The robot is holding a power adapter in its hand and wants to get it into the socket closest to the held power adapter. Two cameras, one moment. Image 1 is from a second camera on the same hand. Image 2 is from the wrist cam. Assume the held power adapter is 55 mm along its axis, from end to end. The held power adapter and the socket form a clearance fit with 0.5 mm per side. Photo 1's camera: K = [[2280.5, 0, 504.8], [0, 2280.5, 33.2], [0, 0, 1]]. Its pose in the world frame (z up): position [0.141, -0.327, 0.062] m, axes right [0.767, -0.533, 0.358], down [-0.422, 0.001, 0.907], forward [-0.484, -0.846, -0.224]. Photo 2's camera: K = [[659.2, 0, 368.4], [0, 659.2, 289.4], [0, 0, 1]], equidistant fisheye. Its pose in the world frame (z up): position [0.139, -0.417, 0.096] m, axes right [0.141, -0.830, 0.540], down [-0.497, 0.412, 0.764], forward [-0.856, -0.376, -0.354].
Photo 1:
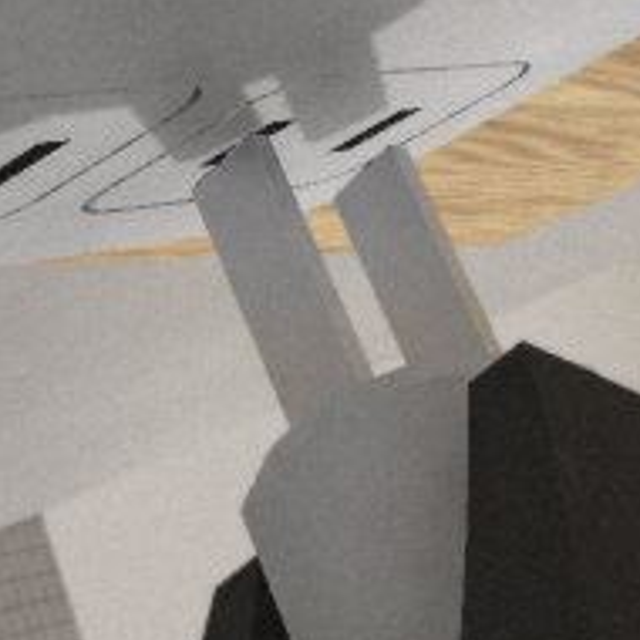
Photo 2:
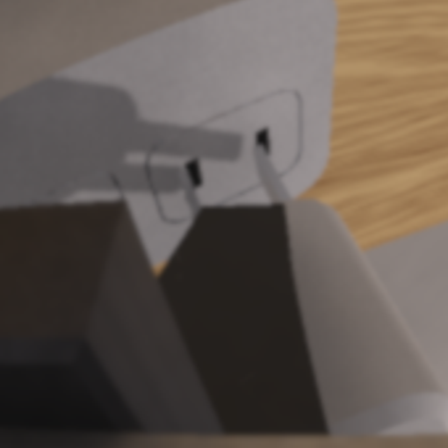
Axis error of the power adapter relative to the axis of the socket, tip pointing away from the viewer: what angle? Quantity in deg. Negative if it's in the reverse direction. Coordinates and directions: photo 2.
+13
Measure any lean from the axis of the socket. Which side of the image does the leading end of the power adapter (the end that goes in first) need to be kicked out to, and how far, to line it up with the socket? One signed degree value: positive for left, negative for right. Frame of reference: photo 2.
5°
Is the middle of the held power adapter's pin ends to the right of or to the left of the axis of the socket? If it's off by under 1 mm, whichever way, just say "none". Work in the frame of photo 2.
Left
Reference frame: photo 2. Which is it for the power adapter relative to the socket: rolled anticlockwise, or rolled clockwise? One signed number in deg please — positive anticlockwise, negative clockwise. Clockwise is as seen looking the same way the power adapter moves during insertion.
0
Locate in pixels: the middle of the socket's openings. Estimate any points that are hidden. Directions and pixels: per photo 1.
(313, 136)
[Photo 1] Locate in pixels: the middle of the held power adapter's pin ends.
(299, 163)
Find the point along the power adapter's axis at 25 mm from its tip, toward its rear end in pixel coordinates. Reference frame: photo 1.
(453, 508)
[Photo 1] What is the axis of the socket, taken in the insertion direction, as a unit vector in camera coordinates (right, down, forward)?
[-0.36, -0.91, 0.22]
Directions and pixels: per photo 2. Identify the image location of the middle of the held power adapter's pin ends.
(222, 171)
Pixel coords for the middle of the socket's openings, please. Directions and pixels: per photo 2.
(228, 158)
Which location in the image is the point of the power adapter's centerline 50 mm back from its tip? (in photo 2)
(345, 429)
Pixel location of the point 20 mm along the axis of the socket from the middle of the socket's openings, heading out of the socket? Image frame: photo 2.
(287, 248)
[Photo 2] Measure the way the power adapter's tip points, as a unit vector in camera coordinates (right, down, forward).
[-0.42, -0.71, 0.56]
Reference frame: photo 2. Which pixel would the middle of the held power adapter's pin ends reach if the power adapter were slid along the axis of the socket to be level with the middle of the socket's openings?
(218, 164)
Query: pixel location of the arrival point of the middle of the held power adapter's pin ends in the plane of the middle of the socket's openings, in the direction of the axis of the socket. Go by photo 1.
(290, 140)
